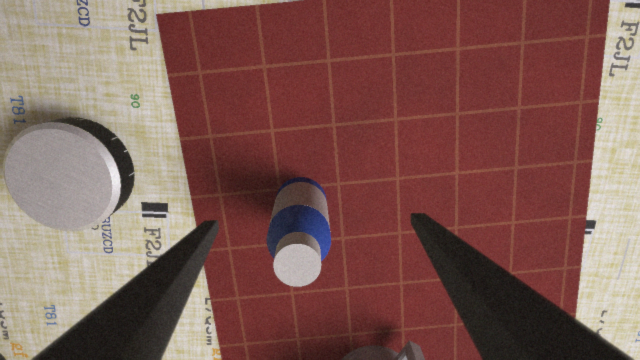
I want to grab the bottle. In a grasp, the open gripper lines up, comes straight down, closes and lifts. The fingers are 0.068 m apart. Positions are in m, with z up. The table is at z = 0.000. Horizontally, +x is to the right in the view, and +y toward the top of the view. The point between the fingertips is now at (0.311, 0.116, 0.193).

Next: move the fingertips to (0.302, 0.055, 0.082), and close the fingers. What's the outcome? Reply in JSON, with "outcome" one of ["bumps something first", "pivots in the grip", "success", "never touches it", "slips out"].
{"outcome": "success"}

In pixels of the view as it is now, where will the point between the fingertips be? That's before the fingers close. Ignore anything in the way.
(300, 242)

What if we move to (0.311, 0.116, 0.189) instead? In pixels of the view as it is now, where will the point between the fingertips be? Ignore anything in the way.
(314, 216)

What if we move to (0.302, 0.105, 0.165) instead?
(293, 219)

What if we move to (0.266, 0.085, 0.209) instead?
(183, 325)

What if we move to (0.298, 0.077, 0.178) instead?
(284, 293)
